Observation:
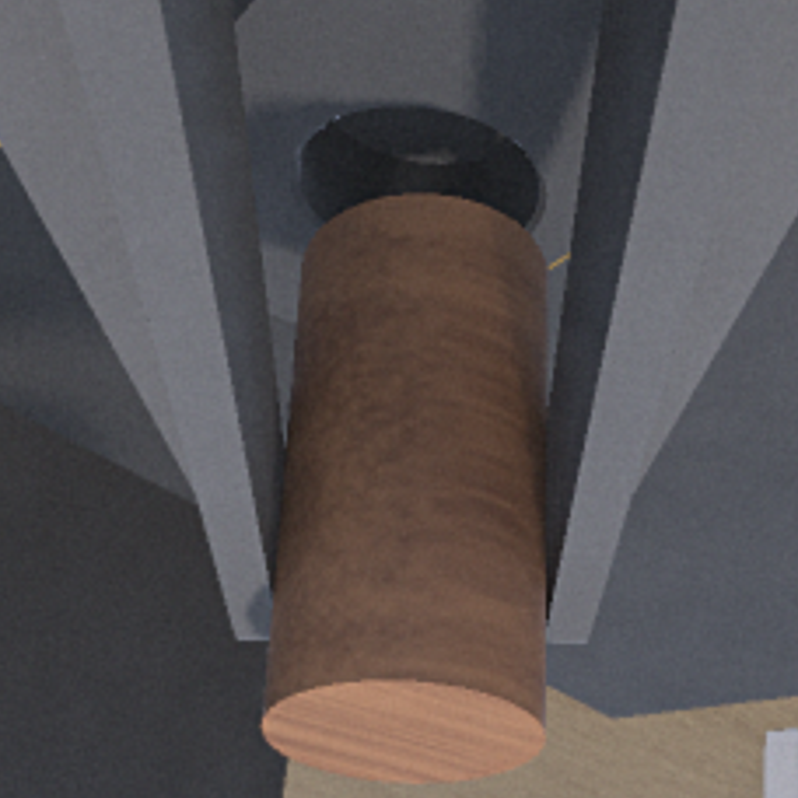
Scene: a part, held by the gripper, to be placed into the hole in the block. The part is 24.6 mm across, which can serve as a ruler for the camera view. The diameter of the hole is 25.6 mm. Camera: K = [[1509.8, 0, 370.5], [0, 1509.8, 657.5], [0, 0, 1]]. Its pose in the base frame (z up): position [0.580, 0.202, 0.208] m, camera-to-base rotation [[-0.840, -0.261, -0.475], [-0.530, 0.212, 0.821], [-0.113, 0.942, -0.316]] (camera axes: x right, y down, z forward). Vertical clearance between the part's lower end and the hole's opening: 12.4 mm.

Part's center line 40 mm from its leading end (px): (407, 642)
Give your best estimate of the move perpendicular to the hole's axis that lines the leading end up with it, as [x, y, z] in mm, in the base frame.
[-0.3, 3.9, 0.0]
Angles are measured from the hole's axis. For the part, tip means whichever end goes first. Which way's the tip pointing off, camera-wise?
Away from the camera.
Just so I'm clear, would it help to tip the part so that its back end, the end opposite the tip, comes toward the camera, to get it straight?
No
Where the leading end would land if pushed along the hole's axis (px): (436, 174)
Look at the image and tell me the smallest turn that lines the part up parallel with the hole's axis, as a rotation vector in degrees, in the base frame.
[-6, 0, 0]
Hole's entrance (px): (417, 193)
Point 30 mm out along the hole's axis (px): (385, 450)
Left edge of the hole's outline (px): (296, 178)
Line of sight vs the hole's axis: 54°
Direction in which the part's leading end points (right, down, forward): [0.05, -0.91, 0.40]
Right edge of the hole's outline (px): (538, 207)
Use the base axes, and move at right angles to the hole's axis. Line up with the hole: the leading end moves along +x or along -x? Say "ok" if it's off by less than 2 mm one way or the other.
ok
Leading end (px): (423, 278)
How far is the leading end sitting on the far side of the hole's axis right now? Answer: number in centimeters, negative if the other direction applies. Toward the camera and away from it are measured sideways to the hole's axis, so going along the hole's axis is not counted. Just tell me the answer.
-0.35
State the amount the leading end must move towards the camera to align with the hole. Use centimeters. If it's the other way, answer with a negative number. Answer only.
-0.35
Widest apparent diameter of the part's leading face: 246 px
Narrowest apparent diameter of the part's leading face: 156 px
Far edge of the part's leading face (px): (415, 350)
